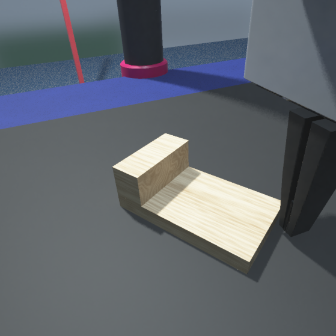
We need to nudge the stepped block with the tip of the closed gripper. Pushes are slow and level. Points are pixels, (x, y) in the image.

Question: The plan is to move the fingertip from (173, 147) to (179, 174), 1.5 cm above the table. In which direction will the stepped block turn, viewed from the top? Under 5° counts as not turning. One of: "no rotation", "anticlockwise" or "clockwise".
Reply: anticlockwise
